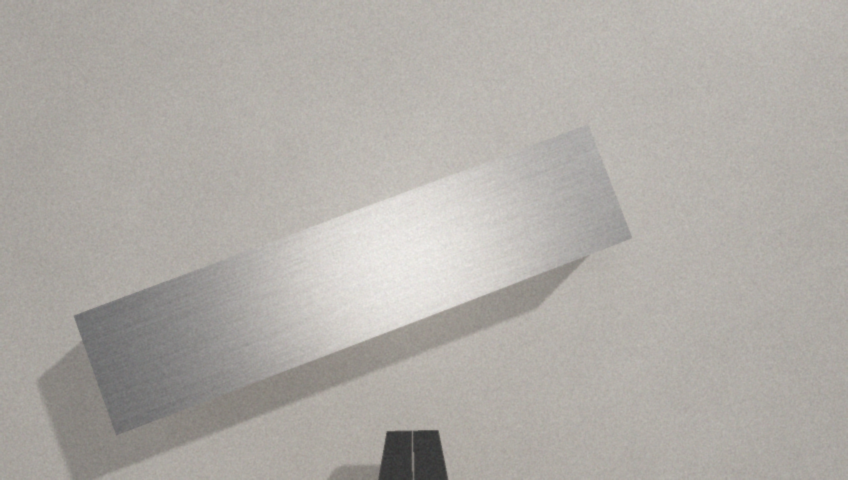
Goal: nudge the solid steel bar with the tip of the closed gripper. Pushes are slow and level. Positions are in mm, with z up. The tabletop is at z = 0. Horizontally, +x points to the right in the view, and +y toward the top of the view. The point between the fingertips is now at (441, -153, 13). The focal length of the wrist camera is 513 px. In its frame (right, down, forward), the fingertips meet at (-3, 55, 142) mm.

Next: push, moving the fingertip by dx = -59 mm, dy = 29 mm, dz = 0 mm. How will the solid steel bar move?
It slides, and turns clockwise by about 15° (seen from above).
